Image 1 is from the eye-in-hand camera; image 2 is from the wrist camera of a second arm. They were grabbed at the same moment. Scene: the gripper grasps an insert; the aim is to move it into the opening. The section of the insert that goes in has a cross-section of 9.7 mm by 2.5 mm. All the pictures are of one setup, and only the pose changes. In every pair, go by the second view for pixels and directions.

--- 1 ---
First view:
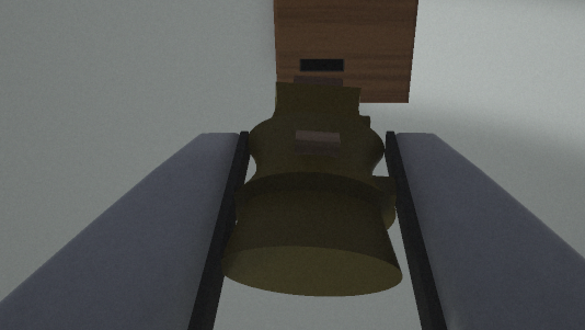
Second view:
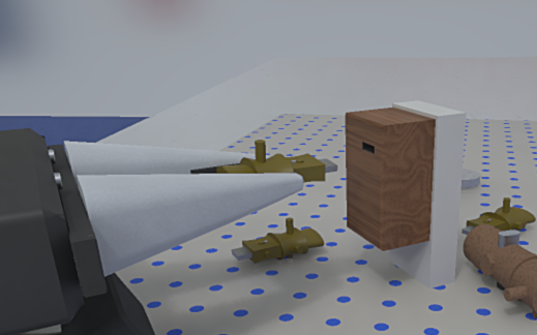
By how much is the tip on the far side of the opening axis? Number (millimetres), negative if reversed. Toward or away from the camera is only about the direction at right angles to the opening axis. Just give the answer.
0.3

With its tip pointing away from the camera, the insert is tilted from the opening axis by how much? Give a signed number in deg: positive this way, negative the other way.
1

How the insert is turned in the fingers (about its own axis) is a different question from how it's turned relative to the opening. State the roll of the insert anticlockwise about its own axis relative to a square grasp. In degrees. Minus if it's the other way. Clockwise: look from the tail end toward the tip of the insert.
-4
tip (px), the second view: [332, 164]
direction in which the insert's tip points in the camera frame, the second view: [0.87, -0.20, 0.44]

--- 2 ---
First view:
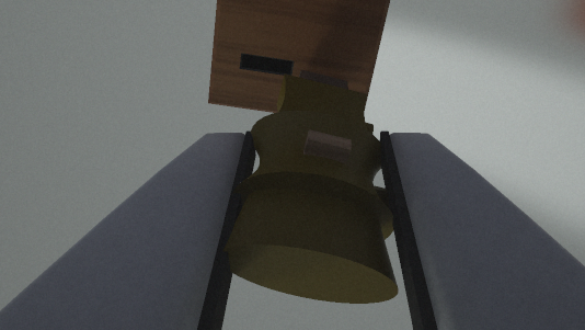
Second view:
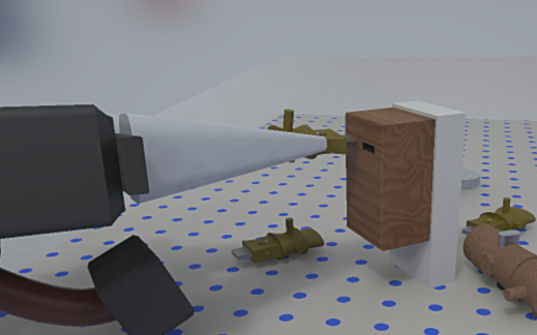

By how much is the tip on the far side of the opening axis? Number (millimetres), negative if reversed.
11.0

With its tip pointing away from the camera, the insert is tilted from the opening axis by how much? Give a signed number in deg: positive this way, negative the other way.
4

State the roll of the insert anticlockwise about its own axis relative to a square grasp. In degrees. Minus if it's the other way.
-15
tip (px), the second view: [351, 140]
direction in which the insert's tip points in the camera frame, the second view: [0.86, -0.12, 0.49]

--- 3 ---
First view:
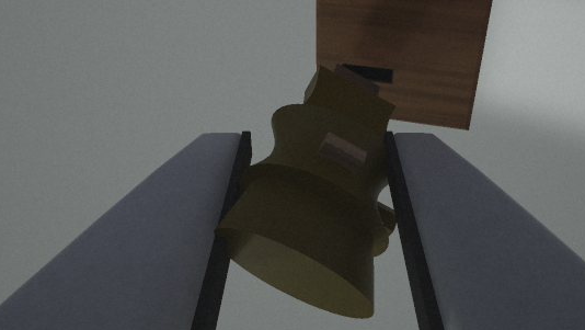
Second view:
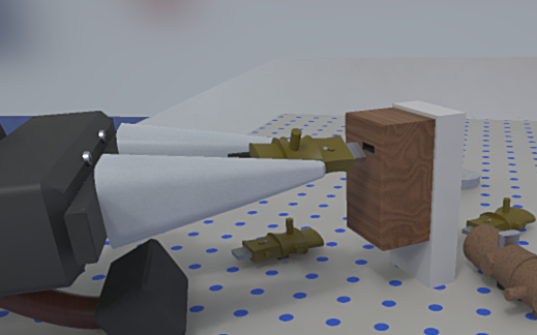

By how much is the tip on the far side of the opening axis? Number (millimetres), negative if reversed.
-1.3

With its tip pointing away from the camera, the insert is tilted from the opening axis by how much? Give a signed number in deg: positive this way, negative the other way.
-1

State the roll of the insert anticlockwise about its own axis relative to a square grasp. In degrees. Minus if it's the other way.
-25
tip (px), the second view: [361, 151]
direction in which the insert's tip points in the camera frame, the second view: [0.89, -0.17, 0.42]

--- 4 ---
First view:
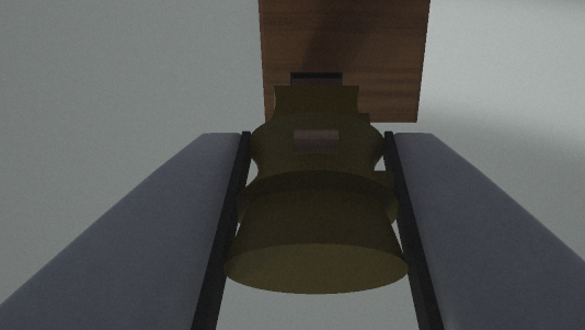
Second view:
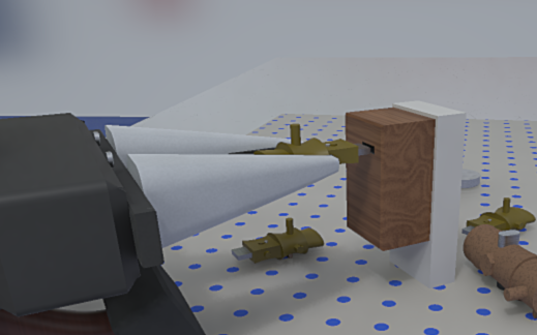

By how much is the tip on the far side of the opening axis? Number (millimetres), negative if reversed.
0.0

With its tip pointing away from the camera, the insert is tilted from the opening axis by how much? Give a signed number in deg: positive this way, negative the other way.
0

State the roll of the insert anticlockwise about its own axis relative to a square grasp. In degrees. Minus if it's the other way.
0
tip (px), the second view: [364, 148]
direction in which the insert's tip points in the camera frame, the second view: [0.88, -0.21, 0.42]

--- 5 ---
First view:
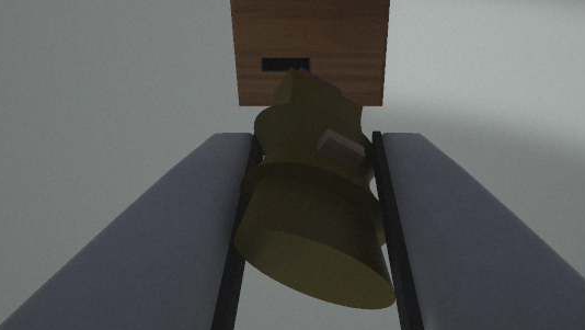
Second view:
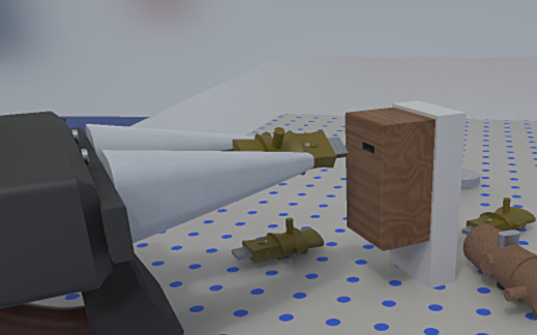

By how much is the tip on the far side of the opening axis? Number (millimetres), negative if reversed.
6.7

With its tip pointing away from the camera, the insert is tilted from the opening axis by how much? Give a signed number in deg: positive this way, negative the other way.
0

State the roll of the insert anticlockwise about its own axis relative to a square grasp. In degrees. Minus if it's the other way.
-32
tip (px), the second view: [343, 146]
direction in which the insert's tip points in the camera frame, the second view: [0.88, -0.19, 0.43]

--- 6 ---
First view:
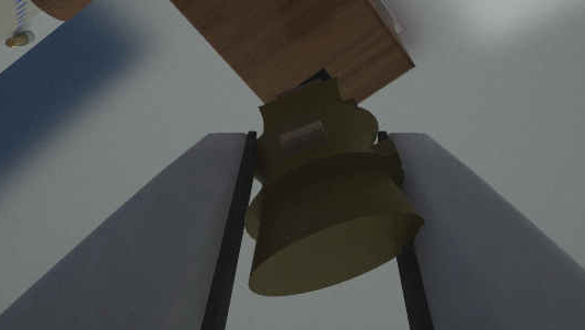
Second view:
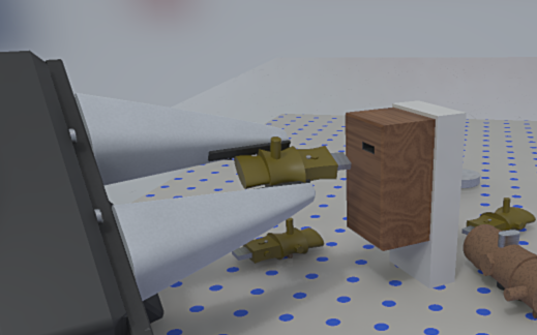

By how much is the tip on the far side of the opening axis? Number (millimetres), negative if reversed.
1.9

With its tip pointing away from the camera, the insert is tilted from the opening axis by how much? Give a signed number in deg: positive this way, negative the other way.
-5

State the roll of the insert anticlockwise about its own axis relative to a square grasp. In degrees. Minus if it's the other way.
20
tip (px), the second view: [347, 160]
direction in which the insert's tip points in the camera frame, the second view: [0.93, -0.16, 0.34]
